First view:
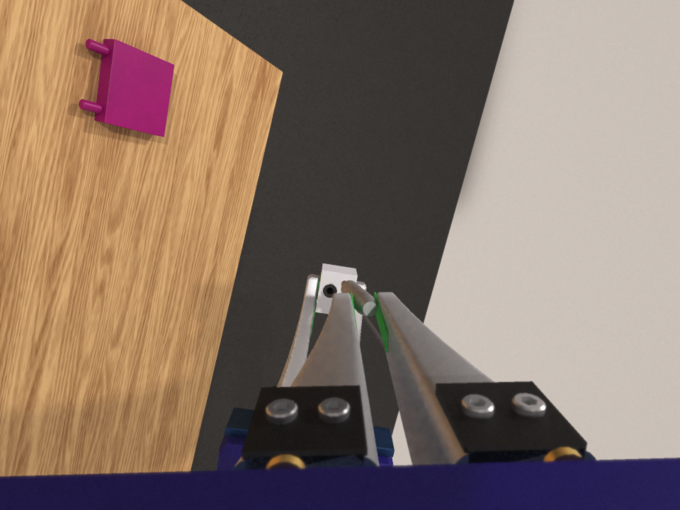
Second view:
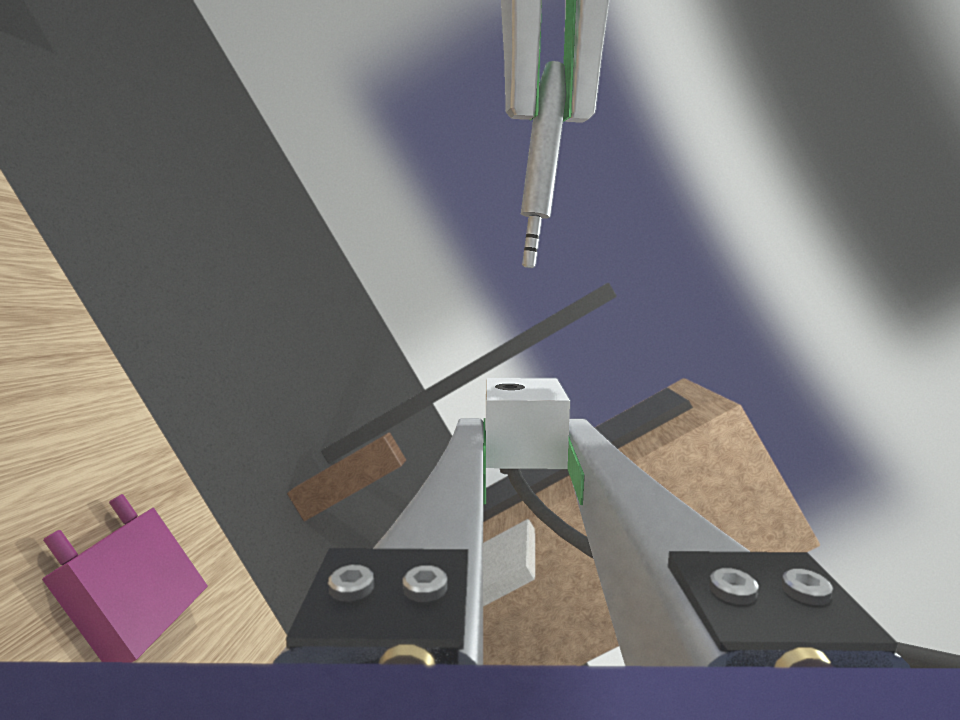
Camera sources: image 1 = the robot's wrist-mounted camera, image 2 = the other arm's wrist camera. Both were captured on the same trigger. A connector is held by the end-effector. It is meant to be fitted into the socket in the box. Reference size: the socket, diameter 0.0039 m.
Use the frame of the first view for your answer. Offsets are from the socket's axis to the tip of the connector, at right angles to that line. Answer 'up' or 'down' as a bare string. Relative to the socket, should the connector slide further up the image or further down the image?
down
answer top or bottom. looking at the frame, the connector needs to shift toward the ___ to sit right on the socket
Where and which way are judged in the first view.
bottom
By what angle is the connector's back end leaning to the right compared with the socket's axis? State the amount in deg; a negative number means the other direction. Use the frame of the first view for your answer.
+7.9
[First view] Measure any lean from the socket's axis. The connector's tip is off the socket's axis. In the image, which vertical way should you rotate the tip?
Up
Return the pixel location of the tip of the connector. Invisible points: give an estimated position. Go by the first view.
(344, 283)
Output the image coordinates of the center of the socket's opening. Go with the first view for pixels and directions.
(330, 290)
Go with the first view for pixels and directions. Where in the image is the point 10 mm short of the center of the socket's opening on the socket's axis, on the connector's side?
(329, 296)
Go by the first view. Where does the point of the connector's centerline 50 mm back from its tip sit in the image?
(367, 306)
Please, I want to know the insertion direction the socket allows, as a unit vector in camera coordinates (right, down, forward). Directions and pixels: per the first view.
[-0.03, -0.20, 0.98]
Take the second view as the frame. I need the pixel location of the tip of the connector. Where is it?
(528, 267)
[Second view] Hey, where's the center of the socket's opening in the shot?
(510, 386)
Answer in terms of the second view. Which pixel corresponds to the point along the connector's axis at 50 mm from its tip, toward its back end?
(553, 79)
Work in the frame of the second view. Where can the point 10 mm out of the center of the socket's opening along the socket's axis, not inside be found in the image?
(510, 348)
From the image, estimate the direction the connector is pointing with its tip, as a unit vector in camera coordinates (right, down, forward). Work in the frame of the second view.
[-0.13, 0.99, 0.05]
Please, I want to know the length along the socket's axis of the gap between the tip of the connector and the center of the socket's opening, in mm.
30 mm
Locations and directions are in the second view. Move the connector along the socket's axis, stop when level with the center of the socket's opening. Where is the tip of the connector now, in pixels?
(525, 376)
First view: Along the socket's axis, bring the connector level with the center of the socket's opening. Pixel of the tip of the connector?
(342, 269)
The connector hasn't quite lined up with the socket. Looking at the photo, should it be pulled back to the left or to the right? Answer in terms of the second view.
It should be pulled back to the left.
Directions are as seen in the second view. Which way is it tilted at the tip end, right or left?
left
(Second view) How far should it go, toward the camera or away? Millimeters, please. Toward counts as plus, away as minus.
+14 mm
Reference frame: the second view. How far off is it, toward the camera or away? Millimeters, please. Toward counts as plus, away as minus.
-14 mm
